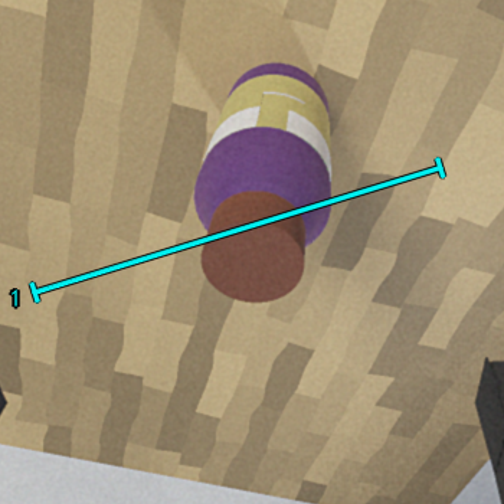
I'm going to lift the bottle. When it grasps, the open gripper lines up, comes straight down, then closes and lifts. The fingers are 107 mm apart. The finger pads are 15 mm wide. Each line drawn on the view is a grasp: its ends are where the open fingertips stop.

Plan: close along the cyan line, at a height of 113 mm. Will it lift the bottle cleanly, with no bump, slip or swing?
No
